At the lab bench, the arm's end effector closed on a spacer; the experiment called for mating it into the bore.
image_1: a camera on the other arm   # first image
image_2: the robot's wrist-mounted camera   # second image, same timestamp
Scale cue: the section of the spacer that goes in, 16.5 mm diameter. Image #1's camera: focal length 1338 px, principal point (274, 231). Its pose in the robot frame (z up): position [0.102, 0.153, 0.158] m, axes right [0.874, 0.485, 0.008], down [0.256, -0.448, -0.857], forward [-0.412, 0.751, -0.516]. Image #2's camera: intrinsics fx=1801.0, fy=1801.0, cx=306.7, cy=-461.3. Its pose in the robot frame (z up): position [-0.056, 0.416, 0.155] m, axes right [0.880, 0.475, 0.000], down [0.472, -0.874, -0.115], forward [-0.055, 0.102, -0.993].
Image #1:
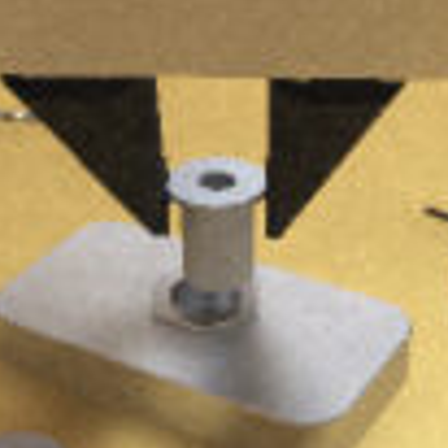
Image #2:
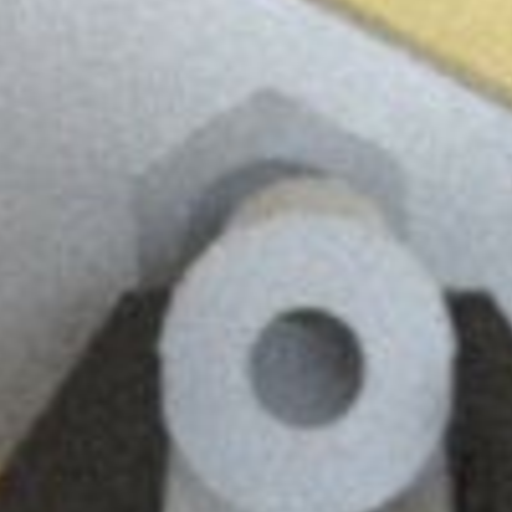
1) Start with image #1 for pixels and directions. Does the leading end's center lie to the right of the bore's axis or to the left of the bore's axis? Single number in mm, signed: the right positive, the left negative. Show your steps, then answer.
Leading end at (218, 272), bore at (205, 293)
Gap along the axis ≈ 6.1 mm
Pushed straight in, it lands at (218, 294)
Its miss has a component of 13.9 px to the right
Scale that way ≈ 4.28 px/mm
Offset = 13.9 / 4.28 = 3.2 mm
So: 3.2

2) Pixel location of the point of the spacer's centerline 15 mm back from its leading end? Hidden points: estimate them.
(217, 216)

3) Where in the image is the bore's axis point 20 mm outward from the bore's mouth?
(203, 219)

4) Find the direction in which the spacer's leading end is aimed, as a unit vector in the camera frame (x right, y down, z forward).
[-0.01, 0.86, 0.52]

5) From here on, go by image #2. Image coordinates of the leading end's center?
(307, 274)

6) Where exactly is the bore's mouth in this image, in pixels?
(271, 252)

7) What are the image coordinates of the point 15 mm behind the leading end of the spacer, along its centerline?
(307, 328)

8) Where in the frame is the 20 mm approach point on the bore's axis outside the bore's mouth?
(266, 321)

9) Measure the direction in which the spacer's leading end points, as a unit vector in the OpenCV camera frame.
[0.00, 0.12, 0.99]

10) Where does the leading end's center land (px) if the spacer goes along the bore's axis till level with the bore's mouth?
(307, 255)
